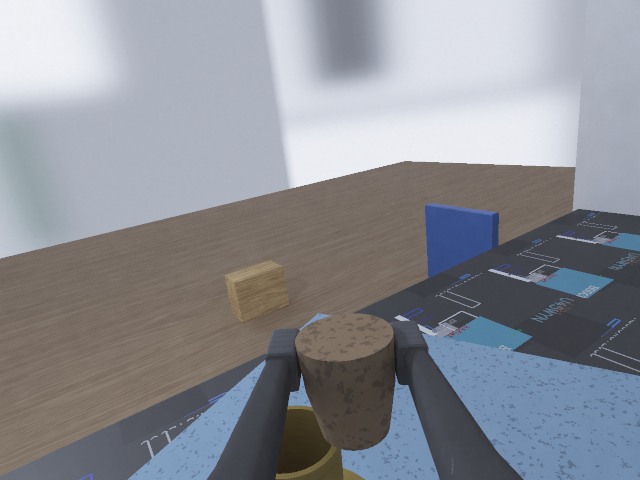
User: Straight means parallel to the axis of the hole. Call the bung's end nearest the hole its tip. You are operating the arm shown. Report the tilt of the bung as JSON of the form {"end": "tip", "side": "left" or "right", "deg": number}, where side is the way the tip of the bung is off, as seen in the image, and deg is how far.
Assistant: {"end": "tip", "side": "right", "deg": 3}

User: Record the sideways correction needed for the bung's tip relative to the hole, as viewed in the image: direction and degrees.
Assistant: Left, 3°

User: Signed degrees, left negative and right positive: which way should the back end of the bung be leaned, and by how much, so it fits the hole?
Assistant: +3°

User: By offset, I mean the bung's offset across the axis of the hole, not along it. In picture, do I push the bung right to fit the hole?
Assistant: No
